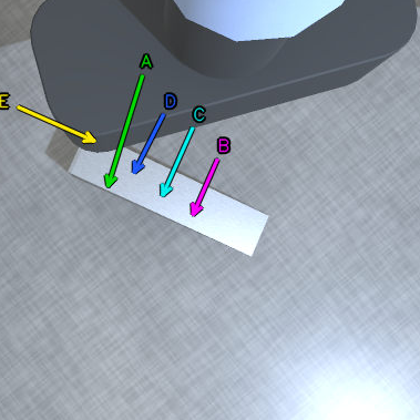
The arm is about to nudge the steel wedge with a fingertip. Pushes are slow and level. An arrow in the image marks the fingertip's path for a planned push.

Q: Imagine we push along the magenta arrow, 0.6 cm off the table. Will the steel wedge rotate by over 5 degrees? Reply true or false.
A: true
